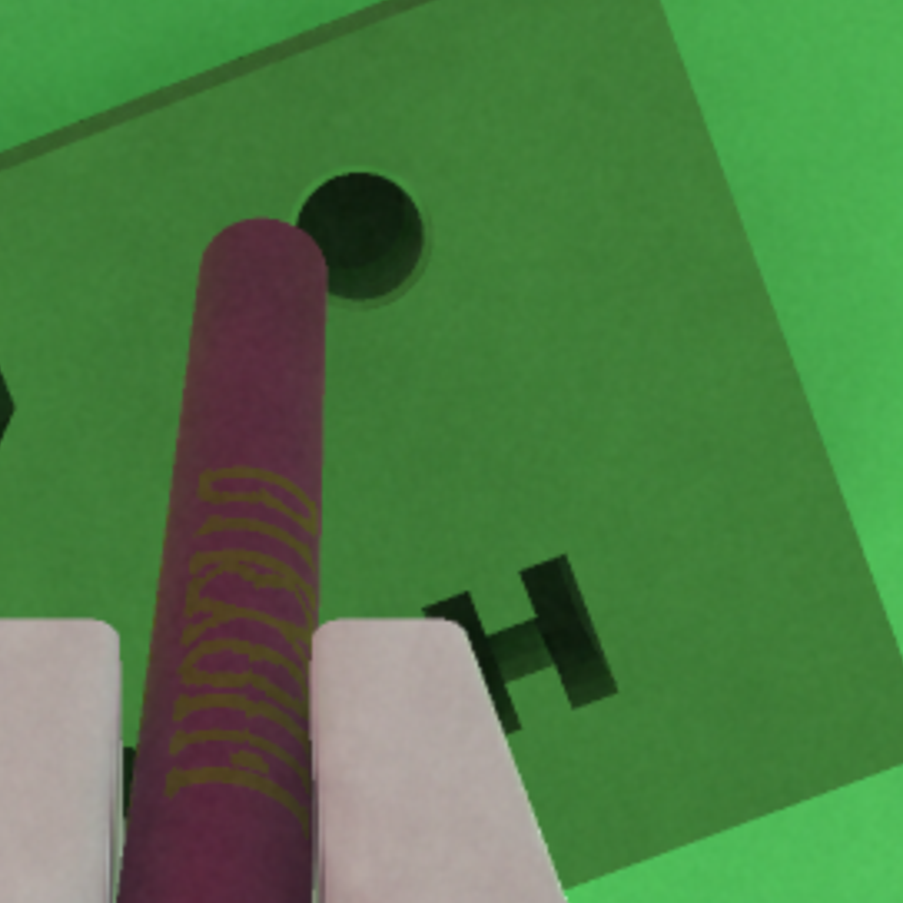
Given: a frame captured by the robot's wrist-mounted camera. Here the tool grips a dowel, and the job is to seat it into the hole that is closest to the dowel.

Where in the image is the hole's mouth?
(359, 237)
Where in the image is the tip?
(262, 275)
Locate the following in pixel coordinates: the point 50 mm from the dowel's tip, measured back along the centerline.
(218, 855)
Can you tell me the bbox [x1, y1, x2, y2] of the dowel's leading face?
[199, 217, 327, 331]
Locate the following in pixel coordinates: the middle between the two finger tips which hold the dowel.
(215, 757)
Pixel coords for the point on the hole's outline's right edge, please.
(424, 237)
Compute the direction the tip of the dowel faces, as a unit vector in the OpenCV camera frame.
[0.05, -0.46, 0.89]
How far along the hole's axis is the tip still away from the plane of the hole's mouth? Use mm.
Can't tell exactly when looking along the axis: about 0 to 11 mm. A side view would help.
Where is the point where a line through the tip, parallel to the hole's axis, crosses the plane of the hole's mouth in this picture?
(261, 259)
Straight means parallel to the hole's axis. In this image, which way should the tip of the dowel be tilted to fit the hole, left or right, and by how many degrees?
Left, 3 degrees
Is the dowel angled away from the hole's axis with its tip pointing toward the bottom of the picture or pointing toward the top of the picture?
Up
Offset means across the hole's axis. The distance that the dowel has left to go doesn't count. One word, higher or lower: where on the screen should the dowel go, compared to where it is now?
higher
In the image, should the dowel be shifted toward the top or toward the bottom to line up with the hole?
Toward the top
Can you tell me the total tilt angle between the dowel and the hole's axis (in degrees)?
20 deg
